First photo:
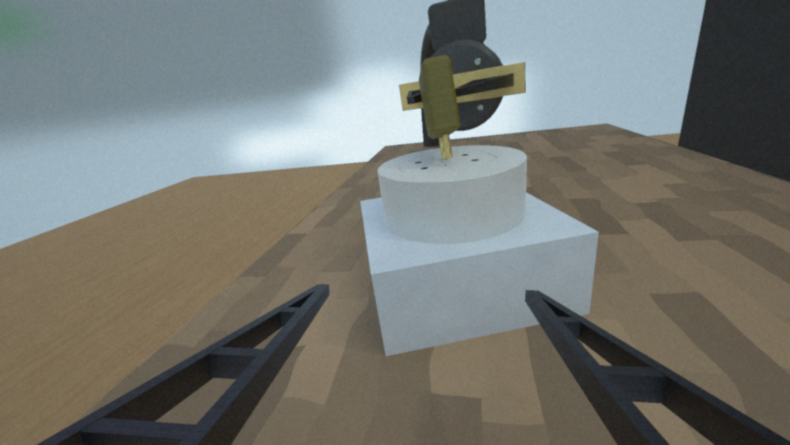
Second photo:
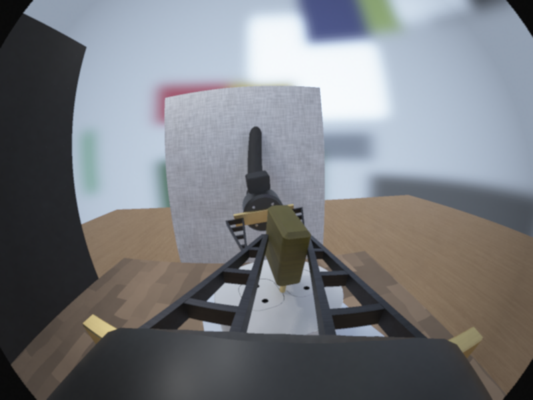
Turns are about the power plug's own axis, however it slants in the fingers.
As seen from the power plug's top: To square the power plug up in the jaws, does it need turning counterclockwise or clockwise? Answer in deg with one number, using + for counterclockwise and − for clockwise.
-19
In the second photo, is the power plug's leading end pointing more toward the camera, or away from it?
Away
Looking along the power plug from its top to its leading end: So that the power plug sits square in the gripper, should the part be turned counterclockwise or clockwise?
Clockwise
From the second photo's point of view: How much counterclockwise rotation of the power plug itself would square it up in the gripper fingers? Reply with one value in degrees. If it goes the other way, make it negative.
-19
